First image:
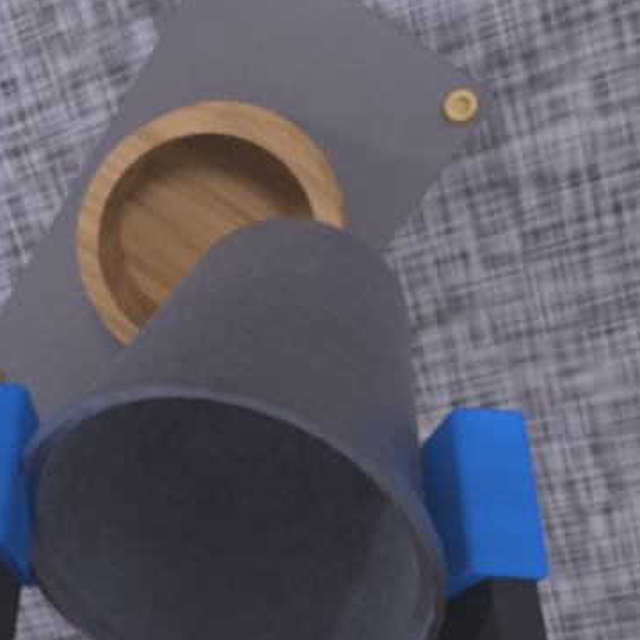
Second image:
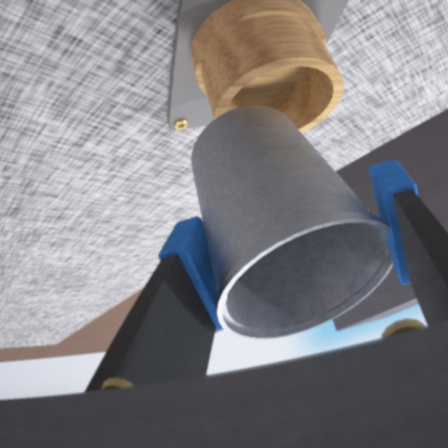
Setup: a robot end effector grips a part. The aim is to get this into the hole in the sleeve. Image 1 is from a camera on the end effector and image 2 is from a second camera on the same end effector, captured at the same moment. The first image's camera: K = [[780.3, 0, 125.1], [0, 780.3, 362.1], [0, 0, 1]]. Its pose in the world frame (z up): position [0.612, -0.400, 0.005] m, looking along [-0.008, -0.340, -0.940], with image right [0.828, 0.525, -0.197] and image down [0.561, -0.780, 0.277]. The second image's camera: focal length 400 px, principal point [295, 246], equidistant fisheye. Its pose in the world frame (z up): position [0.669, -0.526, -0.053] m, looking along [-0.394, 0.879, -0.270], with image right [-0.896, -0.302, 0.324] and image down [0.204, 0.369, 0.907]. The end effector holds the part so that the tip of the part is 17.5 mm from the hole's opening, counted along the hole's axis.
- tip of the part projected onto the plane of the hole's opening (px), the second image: [231, 111]
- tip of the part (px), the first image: [291, 321]
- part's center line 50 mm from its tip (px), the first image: [216, 545]
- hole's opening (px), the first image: [204, 247]
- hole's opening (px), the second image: [281, 105]

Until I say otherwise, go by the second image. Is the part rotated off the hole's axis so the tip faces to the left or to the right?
left

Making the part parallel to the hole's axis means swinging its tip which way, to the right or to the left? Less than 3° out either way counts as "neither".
right
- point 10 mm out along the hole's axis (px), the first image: [198, 255]

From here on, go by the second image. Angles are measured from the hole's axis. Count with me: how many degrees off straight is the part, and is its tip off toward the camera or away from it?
17.9 degrees, away from the camera.

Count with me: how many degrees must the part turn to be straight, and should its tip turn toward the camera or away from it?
17.9 degrees, toward the camera.
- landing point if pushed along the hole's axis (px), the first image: [291, 299]

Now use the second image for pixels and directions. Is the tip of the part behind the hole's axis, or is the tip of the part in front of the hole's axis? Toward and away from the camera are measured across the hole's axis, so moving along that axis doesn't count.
in front

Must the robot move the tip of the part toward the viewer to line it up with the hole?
no
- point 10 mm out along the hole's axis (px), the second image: [290, 127]
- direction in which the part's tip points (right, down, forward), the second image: [-0.38, -0.74, 0.55]
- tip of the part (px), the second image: [245, 152]
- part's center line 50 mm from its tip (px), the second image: [306, 276]
